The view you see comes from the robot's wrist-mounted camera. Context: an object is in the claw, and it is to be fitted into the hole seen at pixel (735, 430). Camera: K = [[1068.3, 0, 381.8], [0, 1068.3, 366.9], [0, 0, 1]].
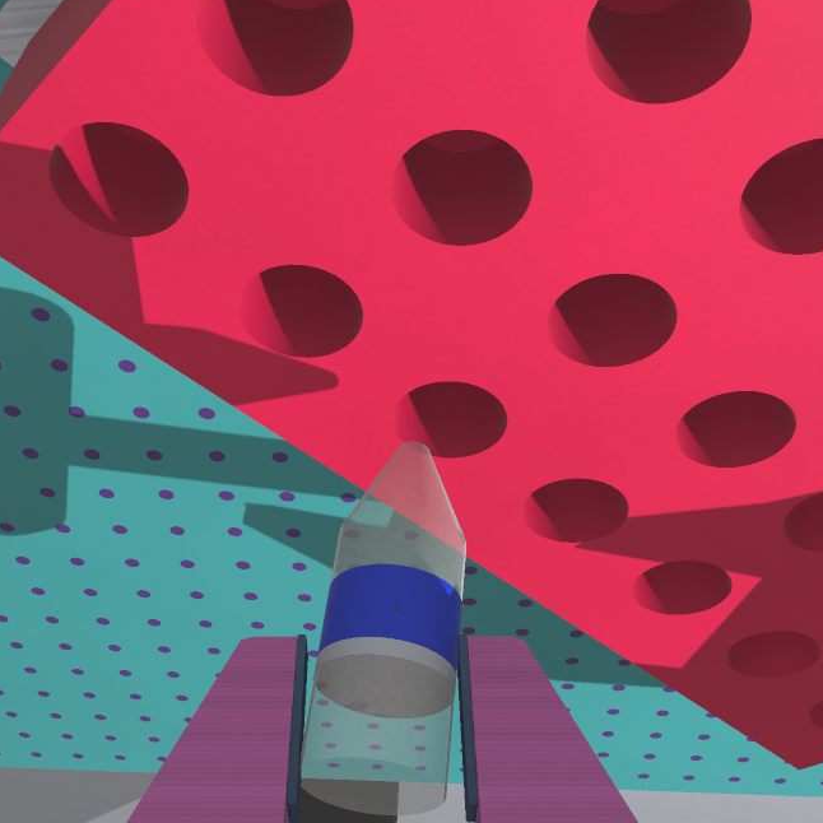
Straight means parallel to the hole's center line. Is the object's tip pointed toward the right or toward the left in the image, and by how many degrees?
Toward the right, 4.2°
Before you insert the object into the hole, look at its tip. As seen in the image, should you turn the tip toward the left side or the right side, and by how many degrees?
The left side, 4.2 degrees
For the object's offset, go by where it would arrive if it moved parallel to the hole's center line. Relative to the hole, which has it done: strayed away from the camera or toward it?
toward
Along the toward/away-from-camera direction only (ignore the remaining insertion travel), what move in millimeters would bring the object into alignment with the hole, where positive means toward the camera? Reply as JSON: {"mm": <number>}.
{"mm": -13.8}
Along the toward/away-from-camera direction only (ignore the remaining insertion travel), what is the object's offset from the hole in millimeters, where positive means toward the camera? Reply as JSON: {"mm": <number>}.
{"mm": 13.8}
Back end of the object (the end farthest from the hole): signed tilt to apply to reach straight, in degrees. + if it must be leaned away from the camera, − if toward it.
-2.2°
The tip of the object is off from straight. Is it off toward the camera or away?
toward
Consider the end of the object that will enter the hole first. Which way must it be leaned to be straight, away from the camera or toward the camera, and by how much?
Away from the camera, 2.2°
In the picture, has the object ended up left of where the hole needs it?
Yes
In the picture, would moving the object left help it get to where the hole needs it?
No
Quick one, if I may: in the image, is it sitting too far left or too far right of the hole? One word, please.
left
